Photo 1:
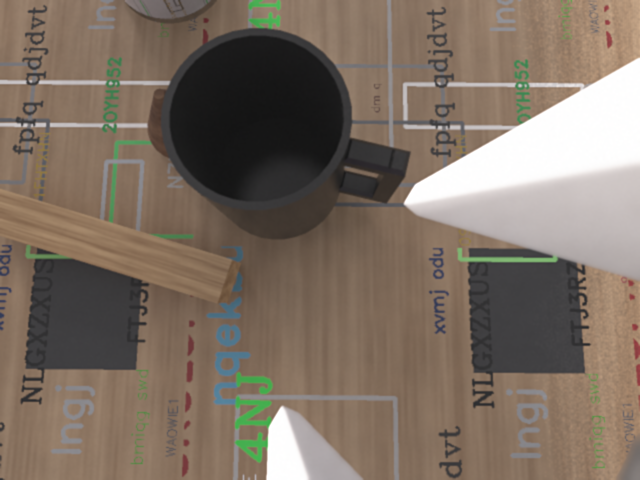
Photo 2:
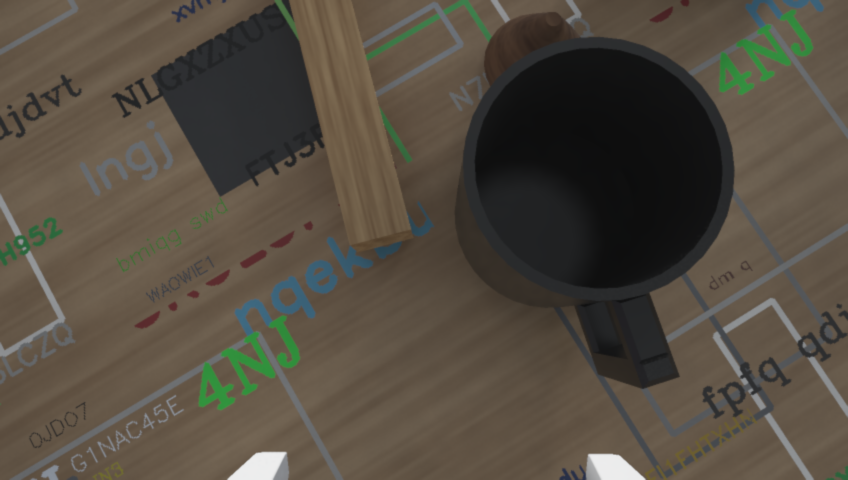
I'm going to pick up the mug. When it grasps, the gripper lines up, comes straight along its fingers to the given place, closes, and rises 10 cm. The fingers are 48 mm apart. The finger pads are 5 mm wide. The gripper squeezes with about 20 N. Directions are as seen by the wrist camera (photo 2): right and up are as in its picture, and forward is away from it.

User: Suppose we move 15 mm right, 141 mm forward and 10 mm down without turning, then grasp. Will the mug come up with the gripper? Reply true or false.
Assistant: false

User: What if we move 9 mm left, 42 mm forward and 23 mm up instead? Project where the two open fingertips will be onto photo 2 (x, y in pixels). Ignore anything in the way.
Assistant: (286, 297) and (499, 298)
